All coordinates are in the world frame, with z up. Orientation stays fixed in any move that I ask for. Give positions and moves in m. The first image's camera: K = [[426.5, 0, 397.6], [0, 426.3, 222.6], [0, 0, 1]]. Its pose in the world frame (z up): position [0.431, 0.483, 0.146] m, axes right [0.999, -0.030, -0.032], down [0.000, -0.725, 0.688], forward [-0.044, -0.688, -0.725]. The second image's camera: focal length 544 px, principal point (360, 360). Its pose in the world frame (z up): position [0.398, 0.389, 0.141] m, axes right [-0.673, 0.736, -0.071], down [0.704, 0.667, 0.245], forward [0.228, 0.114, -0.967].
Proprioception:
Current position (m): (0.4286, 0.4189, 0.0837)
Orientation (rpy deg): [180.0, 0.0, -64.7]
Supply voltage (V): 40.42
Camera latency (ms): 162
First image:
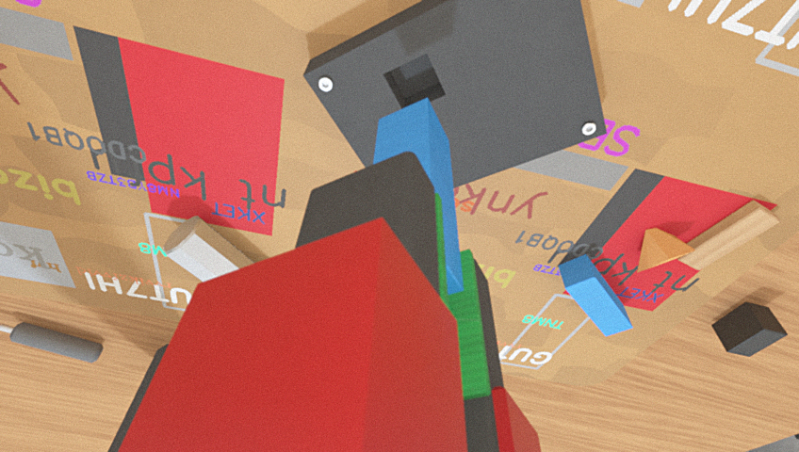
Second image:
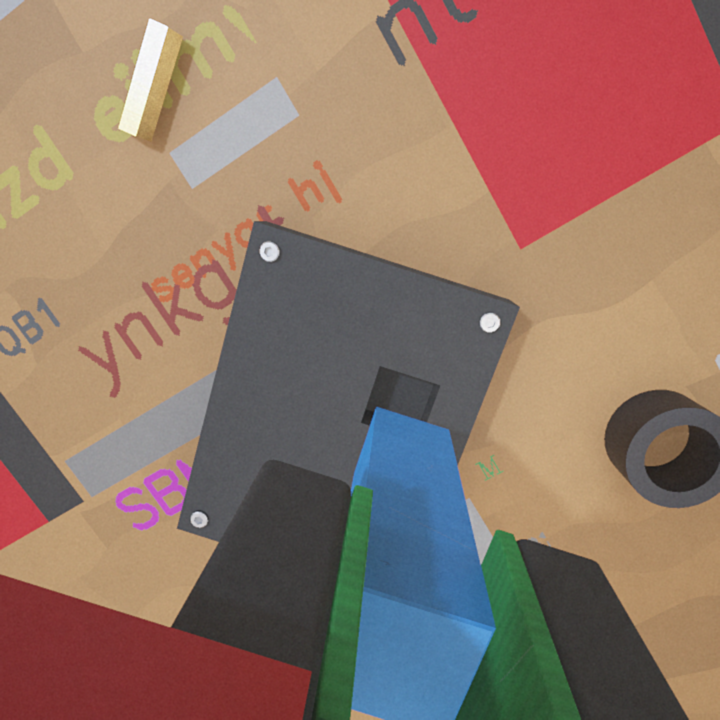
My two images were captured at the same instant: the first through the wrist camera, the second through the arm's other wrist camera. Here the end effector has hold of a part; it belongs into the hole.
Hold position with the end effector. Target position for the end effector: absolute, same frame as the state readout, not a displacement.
(0.4286, 0.4189, 0.0837)
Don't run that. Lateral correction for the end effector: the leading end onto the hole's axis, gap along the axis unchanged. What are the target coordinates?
(0.4286, 0.4187, 0.0837)
